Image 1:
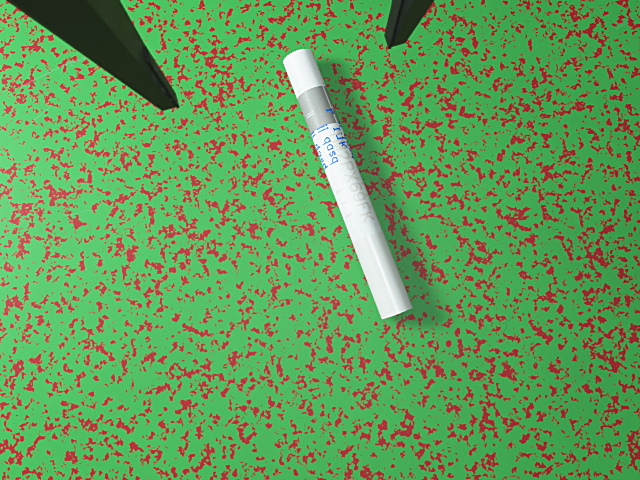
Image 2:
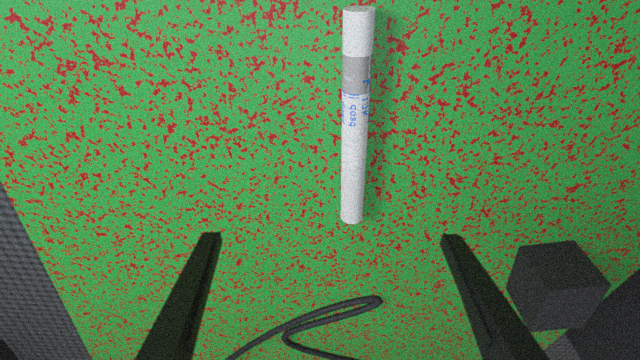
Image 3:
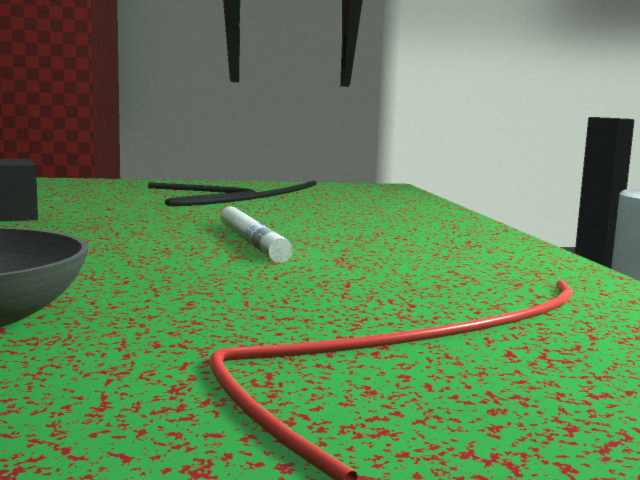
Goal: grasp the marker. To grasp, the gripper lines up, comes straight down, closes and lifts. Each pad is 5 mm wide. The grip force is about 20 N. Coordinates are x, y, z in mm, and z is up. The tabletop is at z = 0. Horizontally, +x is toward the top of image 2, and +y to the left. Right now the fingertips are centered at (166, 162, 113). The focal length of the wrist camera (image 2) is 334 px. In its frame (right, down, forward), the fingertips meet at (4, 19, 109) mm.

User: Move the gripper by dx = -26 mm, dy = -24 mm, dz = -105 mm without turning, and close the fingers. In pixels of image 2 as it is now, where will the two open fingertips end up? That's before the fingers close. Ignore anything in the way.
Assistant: (302, 139) and (416, 142)

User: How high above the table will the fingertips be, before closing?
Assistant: 8 mm

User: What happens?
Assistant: It's held firmly, and lifts cleanly.

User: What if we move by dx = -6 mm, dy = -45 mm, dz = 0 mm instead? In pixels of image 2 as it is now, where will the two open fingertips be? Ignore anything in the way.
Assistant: (358, 245) and (564, 246)

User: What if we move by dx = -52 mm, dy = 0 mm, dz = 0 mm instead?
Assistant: (244, 322) and (414, 322)

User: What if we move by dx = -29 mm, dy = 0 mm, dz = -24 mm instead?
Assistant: (245, 243) and (409, 244)

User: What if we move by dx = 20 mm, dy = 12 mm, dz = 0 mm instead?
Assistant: (165, 188) and (414, 191)

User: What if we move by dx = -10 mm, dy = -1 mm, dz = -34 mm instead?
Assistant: (243, 193) and (412, 195)

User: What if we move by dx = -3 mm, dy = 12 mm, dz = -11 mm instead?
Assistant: (196, 218) and (397, 220)

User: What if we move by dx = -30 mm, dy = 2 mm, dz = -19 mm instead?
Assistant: (238, 252) and (407, 253)

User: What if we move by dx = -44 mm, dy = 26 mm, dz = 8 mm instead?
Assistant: (169, 333) and (356, 332)
